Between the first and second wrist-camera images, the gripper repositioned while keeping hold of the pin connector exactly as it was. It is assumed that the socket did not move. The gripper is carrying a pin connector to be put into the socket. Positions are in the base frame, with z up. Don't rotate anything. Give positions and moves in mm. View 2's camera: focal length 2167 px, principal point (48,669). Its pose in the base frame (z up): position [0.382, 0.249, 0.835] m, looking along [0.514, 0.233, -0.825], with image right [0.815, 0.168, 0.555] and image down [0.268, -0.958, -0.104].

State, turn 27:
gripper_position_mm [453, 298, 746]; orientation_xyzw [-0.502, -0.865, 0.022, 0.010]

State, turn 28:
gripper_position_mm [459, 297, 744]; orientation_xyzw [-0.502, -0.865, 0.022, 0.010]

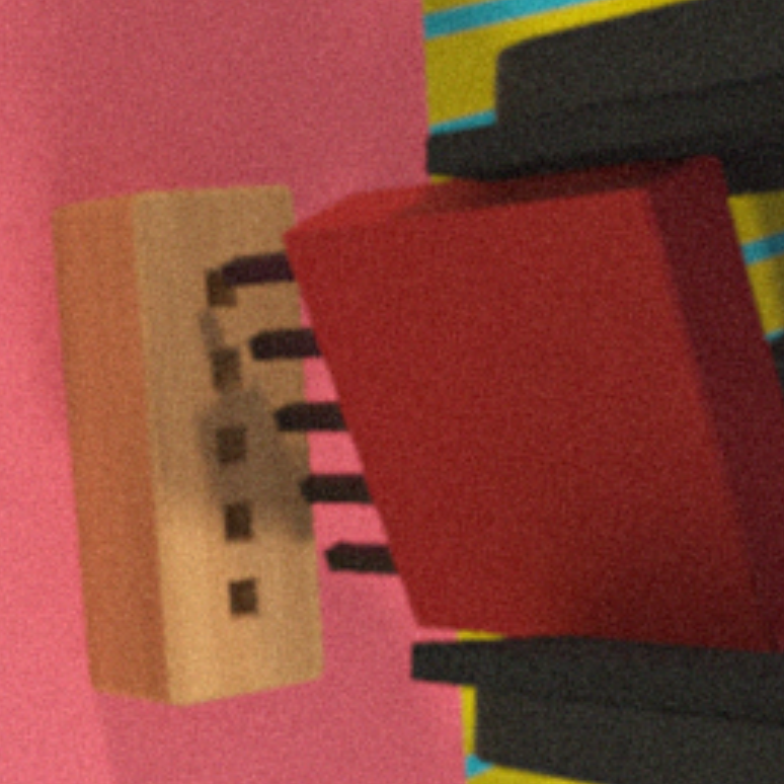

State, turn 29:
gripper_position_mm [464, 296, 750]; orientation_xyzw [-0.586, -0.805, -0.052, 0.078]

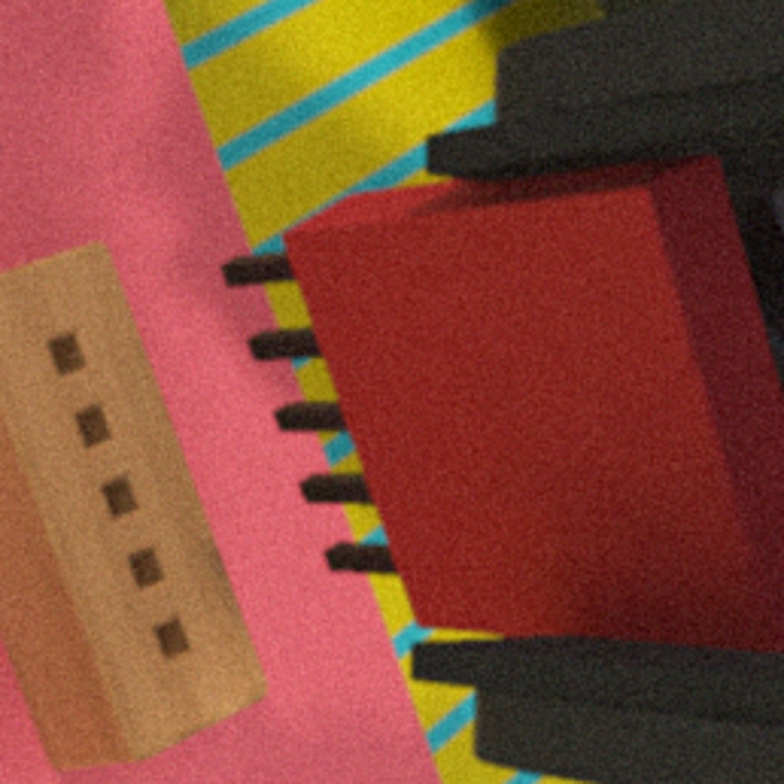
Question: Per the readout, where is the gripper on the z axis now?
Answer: 750 mm
